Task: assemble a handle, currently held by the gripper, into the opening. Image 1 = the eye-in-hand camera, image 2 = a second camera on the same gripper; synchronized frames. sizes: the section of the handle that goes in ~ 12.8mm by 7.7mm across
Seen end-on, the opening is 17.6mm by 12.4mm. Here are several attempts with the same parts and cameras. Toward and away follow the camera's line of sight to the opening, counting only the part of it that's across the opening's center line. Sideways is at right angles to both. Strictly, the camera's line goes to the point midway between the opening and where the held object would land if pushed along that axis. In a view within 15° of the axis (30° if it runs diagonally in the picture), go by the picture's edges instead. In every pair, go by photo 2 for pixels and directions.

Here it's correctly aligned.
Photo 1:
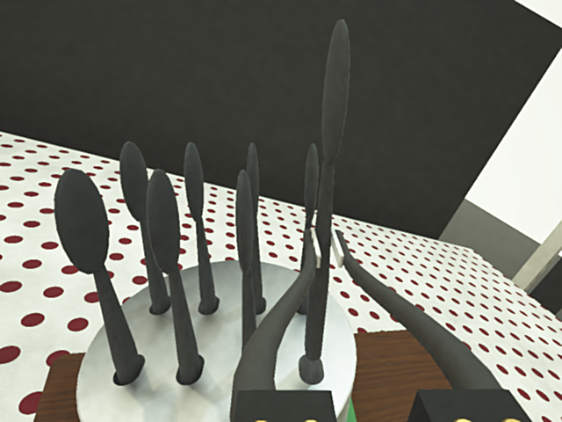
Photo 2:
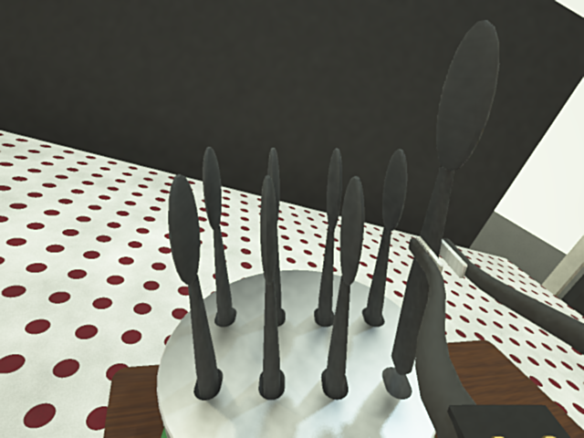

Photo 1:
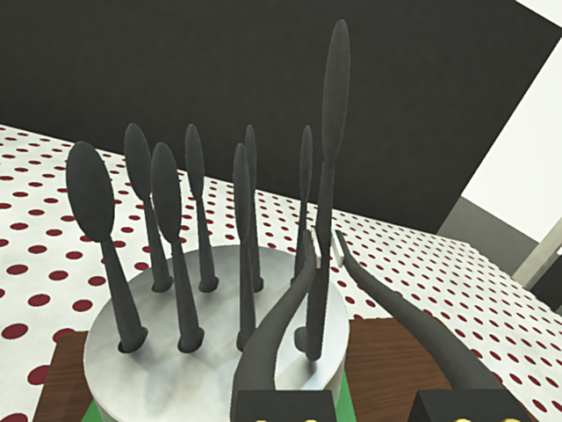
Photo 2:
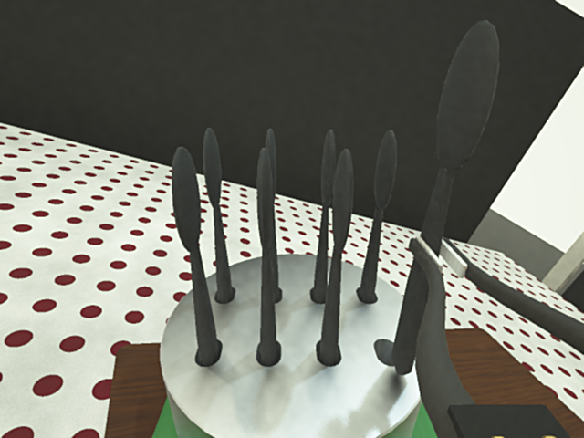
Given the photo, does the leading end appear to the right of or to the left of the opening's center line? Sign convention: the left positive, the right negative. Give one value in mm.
-7.1
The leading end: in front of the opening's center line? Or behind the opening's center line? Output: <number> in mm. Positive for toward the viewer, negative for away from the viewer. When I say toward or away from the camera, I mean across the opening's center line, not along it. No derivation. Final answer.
10.1
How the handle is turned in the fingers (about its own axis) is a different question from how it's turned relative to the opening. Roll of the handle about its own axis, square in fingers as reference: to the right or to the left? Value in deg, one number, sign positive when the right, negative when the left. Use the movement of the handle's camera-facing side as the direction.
0
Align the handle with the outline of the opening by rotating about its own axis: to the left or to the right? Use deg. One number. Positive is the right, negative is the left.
0
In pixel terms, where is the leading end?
(399, 368)
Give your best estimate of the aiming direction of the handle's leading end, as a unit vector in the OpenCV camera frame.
[-0.01, 0.90, 0.44]

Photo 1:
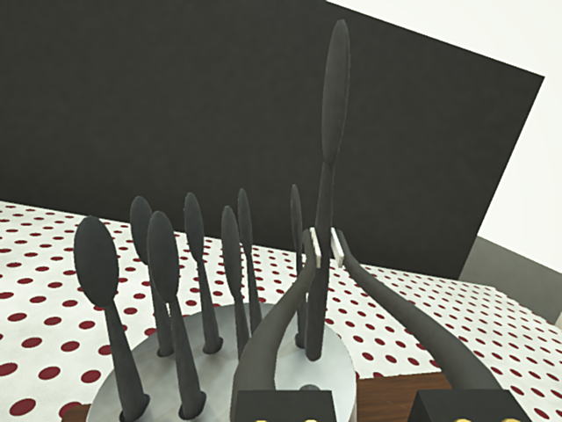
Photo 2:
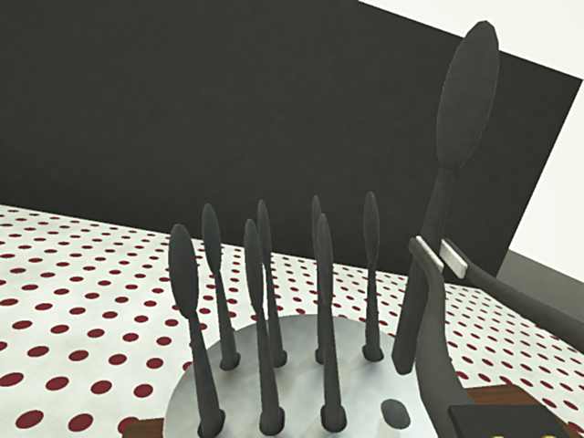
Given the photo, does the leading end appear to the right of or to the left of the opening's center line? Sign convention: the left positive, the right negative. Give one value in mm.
-1.9
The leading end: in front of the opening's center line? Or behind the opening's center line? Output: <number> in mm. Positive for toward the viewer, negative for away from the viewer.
-1.6
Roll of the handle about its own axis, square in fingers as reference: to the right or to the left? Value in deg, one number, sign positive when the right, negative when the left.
0
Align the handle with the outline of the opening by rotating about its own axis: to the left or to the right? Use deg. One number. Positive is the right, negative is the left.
-1
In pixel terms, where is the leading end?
(399, 368)
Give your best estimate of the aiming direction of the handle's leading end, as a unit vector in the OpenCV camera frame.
[-0.01, 0.90, 0.44]

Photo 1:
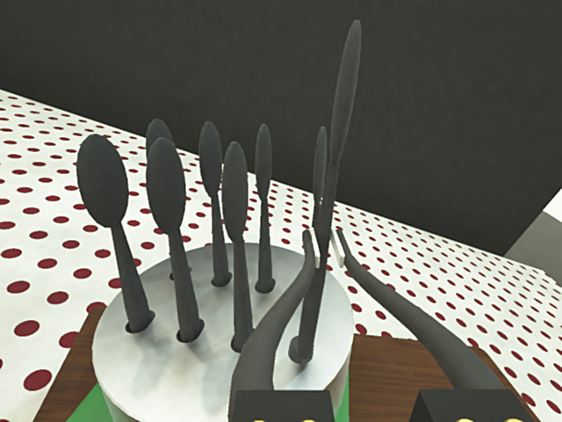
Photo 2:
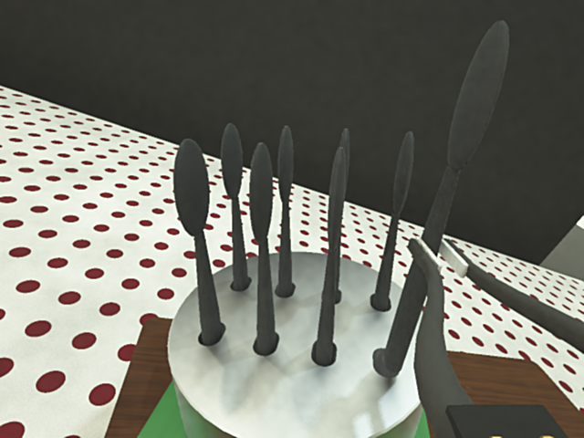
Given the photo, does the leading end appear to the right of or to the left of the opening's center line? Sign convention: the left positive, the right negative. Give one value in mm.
-2.6
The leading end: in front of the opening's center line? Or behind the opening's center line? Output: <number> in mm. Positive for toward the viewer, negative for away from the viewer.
3.5
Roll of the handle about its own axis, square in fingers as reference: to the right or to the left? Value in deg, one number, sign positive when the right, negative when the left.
-12
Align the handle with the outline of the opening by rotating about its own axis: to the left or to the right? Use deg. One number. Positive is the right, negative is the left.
0
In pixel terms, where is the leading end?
(390, 366)
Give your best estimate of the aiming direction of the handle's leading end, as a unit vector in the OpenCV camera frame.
[-0.08, 0.89, 0.45]

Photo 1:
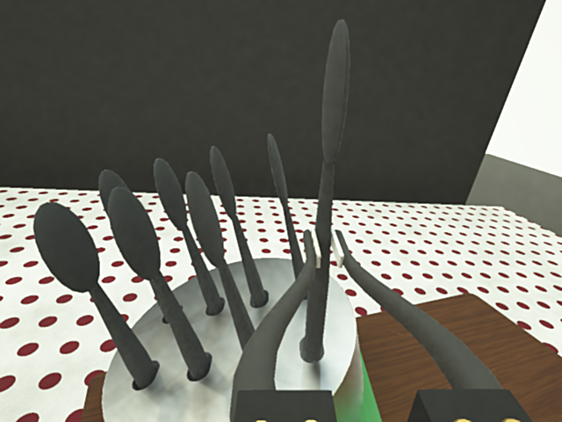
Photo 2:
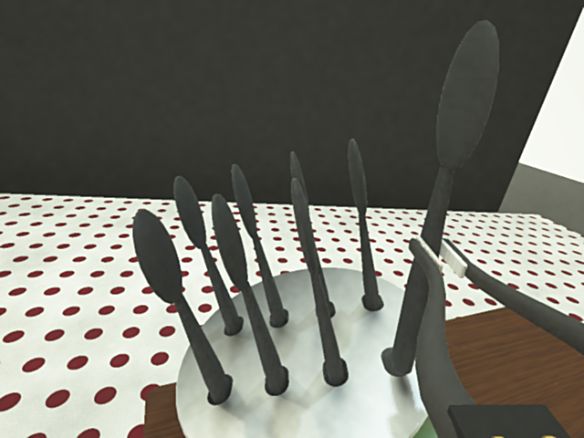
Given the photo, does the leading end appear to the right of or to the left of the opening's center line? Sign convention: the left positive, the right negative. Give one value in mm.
-1.9
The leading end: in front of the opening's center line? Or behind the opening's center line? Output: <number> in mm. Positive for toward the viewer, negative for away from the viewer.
7.0
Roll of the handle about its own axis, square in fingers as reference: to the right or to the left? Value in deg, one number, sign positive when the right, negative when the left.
0
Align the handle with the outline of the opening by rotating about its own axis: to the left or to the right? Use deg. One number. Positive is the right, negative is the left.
0
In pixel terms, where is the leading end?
(399, 368)
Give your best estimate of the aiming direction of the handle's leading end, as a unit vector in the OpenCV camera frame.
[-0.01, 0.90, 0.44]

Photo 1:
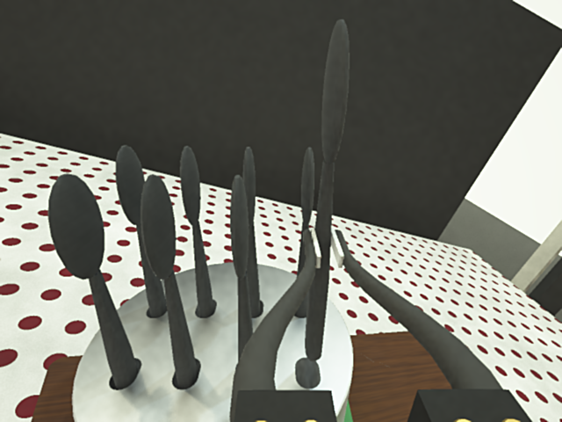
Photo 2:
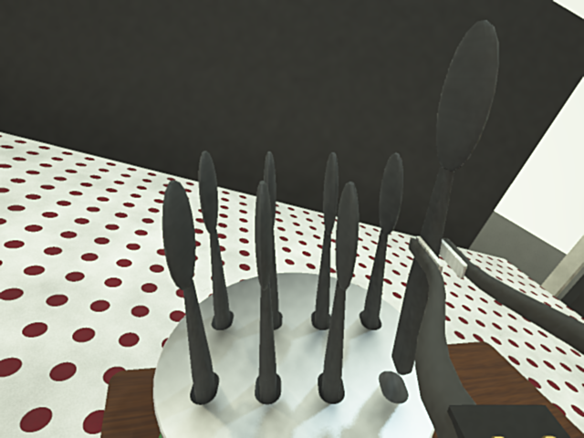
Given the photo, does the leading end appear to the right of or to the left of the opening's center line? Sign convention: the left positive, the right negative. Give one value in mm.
-1.2
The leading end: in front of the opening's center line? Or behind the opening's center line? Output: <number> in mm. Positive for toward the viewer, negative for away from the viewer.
-1.7
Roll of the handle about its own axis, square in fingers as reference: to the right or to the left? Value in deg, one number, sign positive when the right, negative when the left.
0
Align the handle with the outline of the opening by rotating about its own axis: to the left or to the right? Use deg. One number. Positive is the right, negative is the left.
0
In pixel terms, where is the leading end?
(400, 368)
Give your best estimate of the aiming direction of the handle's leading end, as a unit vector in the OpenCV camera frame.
[-0.01, 0.90, 0.44]
